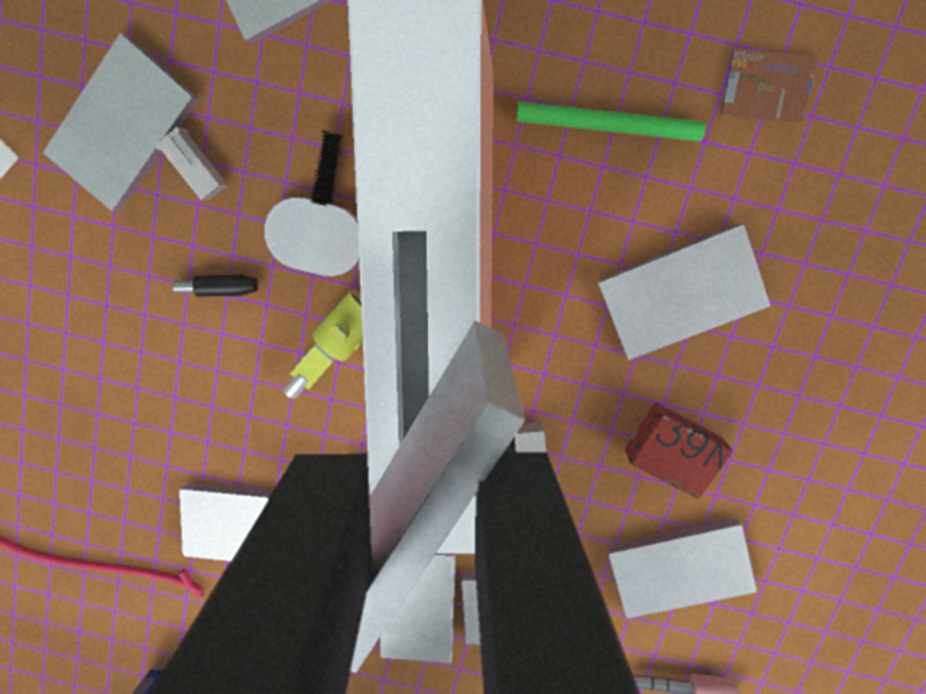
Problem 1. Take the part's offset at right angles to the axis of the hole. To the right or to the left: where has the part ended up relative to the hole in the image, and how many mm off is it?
To the right, 4.7 mm
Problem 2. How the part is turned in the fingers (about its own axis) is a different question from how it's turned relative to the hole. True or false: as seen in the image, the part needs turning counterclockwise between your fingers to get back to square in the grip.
True
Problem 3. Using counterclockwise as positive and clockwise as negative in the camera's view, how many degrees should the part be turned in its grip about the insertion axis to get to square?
+29.0°
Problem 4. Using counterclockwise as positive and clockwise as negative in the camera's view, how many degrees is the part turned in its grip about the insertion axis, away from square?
-29.0°
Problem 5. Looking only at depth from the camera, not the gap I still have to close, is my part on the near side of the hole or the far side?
It's on the far side.
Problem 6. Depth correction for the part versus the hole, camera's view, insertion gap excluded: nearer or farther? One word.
nearer
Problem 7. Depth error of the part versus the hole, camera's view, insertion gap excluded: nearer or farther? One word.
farther
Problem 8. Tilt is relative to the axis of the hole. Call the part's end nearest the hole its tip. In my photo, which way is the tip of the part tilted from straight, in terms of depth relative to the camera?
Toward the camera
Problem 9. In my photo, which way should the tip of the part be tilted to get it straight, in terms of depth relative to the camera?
Away from the camera
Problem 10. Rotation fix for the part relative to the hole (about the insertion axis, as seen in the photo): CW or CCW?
CCW
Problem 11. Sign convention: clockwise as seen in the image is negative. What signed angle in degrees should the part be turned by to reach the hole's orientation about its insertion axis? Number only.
29.0
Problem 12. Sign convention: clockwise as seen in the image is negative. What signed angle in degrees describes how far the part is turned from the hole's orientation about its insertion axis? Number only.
-29.0
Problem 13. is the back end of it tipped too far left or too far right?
right
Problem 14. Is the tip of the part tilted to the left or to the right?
The tip is tilted to the left.
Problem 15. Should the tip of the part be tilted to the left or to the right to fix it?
The tip should be tilted to the right.
